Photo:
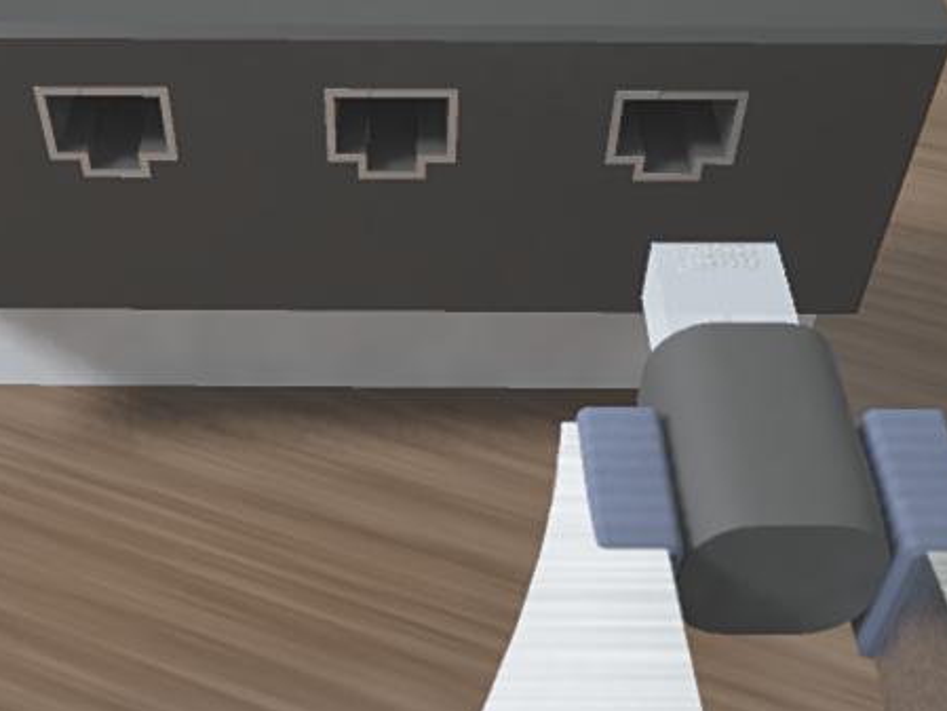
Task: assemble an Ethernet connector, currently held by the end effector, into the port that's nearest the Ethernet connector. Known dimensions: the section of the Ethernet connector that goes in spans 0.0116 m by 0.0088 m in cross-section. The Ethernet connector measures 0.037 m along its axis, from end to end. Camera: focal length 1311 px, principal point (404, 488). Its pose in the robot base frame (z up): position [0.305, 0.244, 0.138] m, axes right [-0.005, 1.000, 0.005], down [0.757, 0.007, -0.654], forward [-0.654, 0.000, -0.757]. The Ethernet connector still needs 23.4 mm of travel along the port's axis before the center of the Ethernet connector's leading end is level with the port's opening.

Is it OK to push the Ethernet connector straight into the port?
Yes. It's lined up and straight, so guide it straight in.
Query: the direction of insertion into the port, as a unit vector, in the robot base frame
[-1.00, 0.00, 0.00]
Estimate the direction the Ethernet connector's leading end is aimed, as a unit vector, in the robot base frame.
[-1.00, 0.00, 0.00]
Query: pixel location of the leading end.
(707, 269)
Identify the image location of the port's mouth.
(675, 128)
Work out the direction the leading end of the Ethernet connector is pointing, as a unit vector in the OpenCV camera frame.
[0.00, -0.76, 0.65]
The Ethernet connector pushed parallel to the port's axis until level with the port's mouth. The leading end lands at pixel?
(675, 128)
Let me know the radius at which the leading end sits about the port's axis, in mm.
0.0 mm
